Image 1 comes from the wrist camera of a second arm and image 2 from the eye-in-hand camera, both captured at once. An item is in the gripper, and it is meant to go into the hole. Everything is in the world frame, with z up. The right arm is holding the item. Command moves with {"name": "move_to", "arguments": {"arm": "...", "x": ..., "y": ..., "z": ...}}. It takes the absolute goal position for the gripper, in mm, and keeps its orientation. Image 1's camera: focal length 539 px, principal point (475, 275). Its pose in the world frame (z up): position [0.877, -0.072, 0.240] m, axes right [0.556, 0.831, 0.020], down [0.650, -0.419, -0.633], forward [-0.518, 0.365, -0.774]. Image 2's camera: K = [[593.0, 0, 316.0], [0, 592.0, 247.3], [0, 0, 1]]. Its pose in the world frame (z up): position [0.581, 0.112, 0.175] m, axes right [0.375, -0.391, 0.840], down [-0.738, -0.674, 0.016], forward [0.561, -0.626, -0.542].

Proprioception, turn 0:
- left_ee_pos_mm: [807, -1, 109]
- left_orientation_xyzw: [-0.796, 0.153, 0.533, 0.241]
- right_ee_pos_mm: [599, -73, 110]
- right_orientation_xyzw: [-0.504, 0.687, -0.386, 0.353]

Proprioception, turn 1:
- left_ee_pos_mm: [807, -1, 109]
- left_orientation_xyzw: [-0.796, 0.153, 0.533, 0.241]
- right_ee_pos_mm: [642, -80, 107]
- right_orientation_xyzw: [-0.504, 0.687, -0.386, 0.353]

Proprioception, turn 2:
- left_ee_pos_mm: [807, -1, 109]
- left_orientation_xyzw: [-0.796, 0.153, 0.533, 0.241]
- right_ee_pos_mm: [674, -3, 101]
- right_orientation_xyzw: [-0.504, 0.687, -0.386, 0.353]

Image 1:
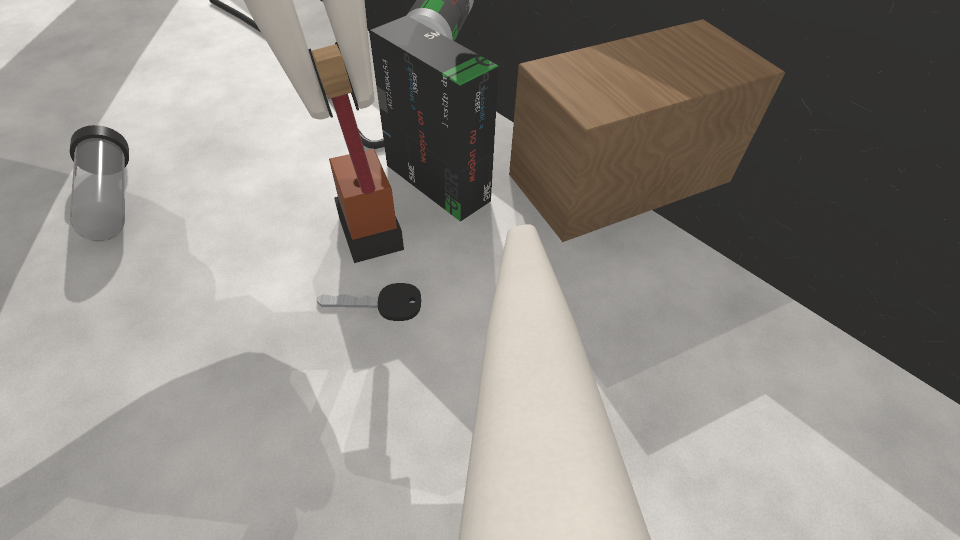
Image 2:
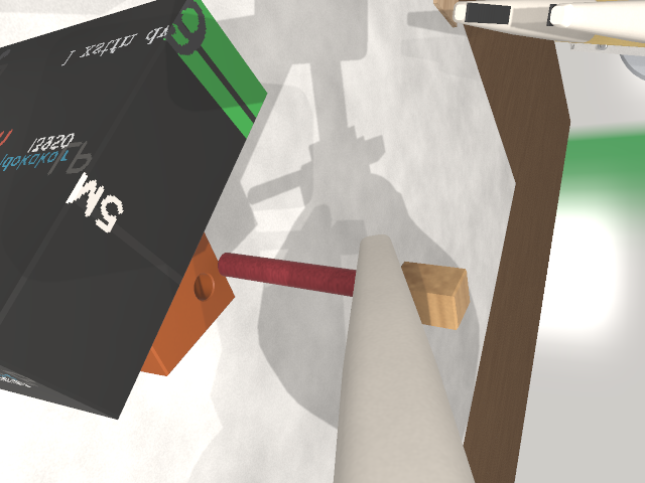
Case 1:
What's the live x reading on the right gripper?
674

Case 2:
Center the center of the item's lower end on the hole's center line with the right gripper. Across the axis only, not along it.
{"name": "move_to", "arguments": {"arm": "right", "x": 664, "y": -3, "z": 101}}

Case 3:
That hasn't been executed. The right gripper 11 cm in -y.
{"name": "move_to", "arguments": {"arm": "right", "x": 674, "y": -113, "z": 101}}
